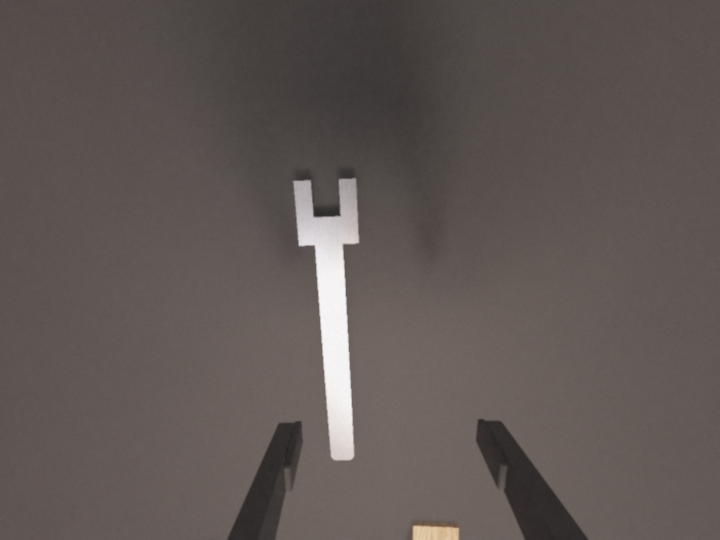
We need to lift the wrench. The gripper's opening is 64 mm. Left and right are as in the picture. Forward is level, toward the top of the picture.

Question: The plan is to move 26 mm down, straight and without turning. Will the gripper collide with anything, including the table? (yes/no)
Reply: no
